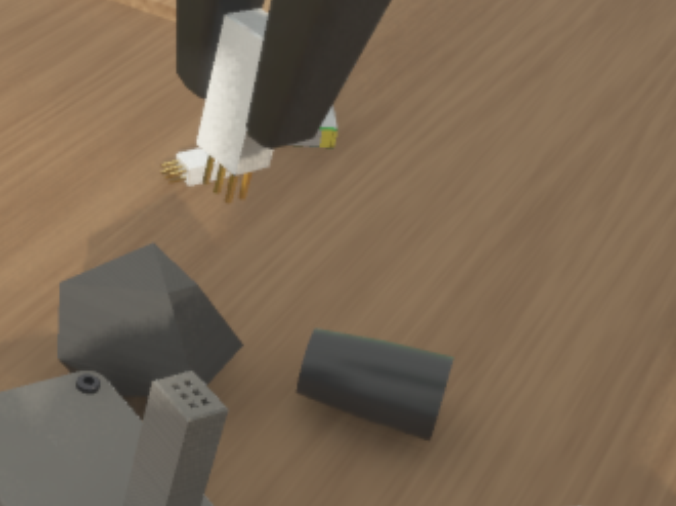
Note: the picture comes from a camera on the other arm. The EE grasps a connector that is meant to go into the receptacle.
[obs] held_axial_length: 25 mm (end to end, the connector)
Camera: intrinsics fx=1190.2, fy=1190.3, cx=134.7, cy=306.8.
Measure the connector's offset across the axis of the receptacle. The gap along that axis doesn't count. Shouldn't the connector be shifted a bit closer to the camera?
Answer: No
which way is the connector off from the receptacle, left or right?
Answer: left
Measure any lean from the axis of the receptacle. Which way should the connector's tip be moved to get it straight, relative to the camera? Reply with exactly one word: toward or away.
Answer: toward
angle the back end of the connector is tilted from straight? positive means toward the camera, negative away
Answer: +2°
